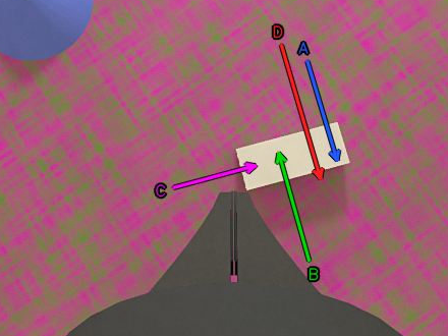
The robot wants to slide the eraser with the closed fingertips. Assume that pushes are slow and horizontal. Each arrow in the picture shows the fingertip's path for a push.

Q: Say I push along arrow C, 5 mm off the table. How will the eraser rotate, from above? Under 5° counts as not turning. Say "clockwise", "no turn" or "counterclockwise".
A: no turn
